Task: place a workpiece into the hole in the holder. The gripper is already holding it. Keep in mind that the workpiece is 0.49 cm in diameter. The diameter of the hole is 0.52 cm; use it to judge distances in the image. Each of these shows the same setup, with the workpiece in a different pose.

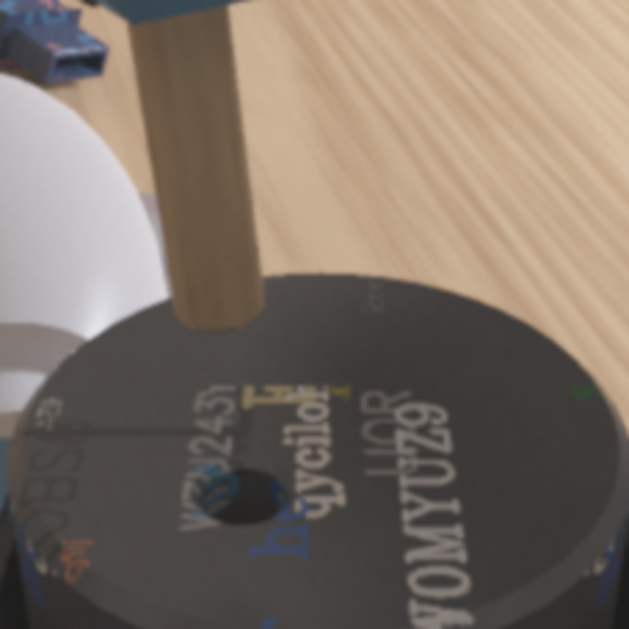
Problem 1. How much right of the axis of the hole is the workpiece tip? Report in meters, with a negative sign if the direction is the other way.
-0.001
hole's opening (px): [243, 491]

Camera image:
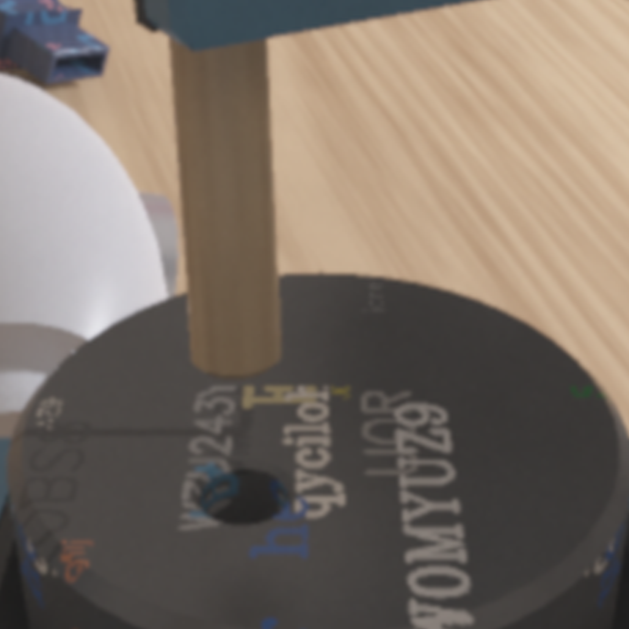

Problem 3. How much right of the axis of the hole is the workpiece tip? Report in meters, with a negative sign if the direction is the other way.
0.000
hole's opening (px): [243, 491]

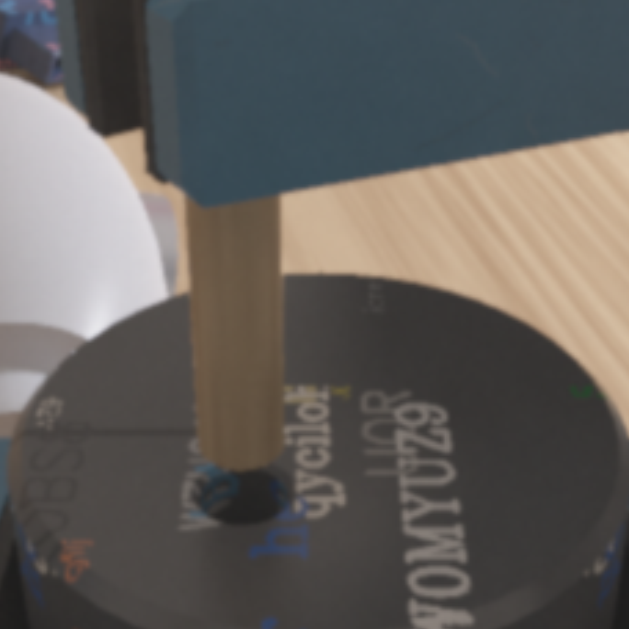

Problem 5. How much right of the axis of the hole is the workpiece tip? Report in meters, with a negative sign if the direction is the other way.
0.000
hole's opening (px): [243, 491]

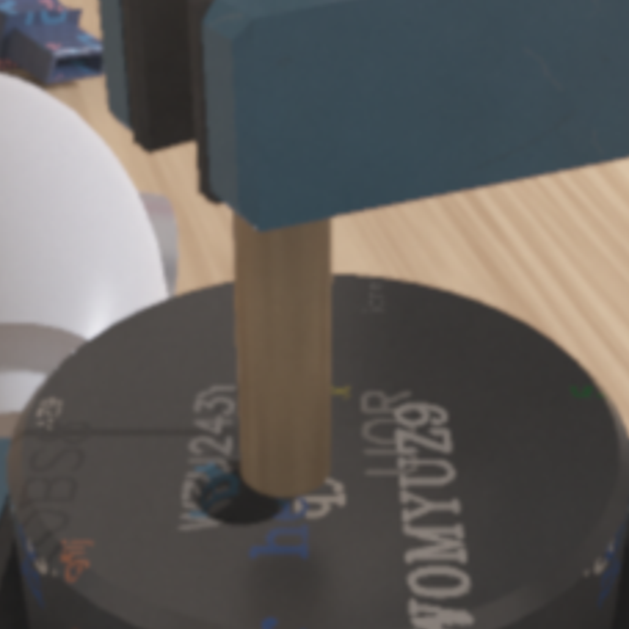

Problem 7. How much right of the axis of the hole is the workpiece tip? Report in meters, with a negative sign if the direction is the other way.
0.002
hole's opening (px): [243, 491]

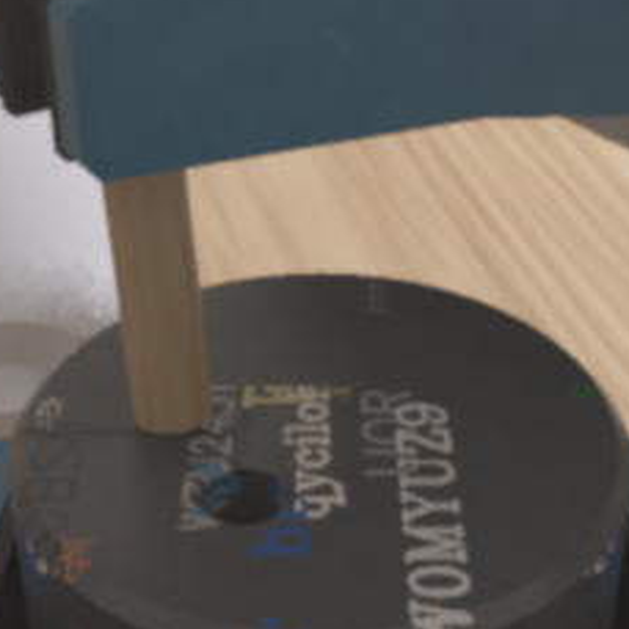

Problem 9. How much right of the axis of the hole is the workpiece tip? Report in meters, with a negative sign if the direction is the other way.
-0.004
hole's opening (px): [243, 491]

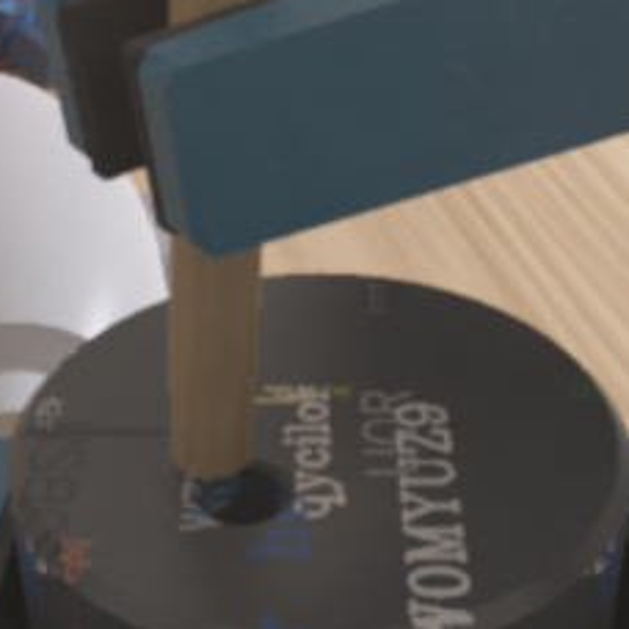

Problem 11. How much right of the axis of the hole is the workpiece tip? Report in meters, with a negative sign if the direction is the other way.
-0.002
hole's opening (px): [243, 491]

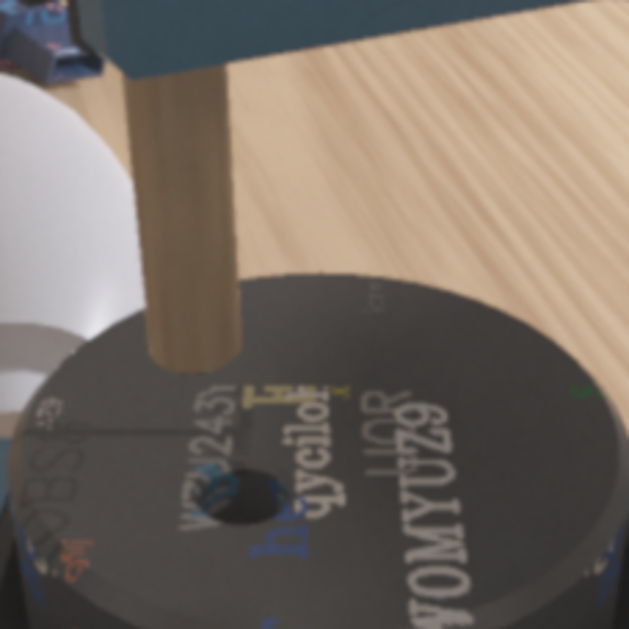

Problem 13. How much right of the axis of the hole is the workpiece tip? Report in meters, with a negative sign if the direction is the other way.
-0.002
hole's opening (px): [243, 491]
